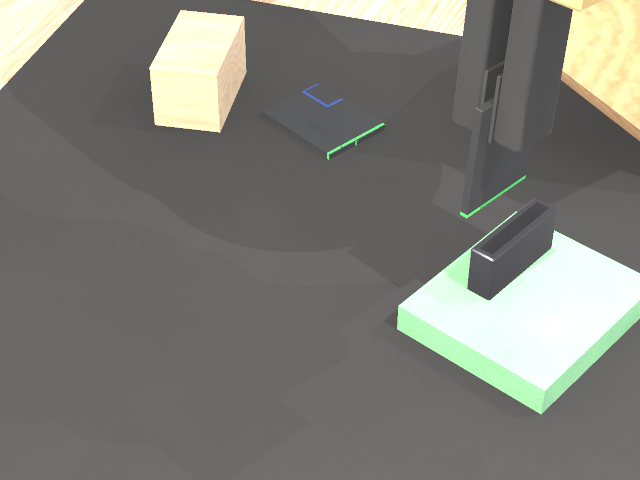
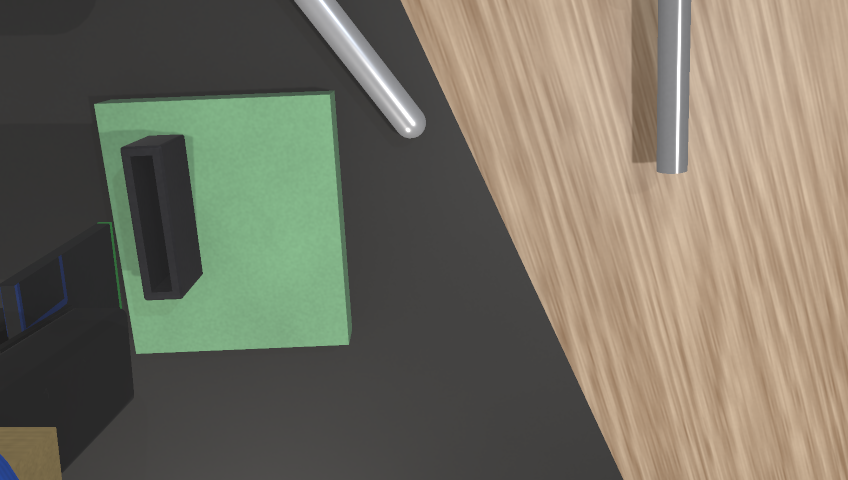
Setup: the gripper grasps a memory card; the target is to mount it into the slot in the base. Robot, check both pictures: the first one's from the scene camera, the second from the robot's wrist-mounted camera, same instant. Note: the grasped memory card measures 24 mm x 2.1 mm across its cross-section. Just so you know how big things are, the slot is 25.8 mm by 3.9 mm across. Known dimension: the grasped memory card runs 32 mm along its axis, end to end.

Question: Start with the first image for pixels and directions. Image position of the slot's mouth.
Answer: (515, 227)

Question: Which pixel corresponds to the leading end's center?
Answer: (493, 196)

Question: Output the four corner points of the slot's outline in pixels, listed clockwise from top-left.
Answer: (479, 248), (537, 201), (549, 207), (492, 254)

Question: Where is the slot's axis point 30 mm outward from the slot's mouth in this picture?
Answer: (527, 133)

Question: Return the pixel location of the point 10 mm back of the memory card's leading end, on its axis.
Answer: (498, 164)

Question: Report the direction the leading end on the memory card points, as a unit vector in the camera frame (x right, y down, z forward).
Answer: [-0.04, 0.76, 0.65]

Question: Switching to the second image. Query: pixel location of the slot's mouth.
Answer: (151, 225)

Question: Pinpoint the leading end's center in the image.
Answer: (114, 290)

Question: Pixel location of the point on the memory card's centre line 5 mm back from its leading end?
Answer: (102, 301)

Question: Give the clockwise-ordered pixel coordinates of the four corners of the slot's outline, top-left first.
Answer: (130, 156), (152, 155), (172, 291), (151, 292)

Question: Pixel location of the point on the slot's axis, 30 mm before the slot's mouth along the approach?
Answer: (79, 281)

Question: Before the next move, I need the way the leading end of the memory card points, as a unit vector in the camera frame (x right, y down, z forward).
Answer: [-0.05, -0.27, 0.96]

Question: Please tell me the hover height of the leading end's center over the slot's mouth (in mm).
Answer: 13 mm

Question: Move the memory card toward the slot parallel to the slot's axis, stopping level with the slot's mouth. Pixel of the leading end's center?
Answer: (142, 266)

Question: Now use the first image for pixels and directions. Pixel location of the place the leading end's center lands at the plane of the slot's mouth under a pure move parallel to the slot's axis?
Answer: (488, 236)

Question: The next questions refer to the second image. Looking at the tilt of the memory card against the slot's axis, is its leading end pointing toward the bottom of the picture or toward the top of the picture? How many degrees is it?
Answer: down, 1°

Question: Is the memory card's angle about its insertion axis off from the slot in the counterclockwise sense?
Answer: No.

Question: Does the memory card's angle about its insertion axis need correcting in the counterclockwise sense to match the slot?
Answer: Yes.

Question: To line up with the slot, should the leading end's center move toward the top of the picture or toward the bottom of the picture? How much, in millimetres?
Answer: up, 8 mm

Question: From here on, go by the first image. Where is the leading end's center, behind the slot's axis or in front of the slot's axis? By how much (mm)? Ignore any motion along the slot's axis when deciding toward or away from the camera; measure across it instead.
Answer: in front, 5 mm

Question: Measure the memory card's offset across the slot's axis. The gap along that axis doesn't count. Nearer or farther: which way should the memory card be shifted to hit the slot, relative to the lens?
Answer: Farther

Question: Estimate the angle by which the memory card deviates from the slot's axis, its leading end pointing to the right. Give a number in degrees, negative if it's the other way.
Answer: -2
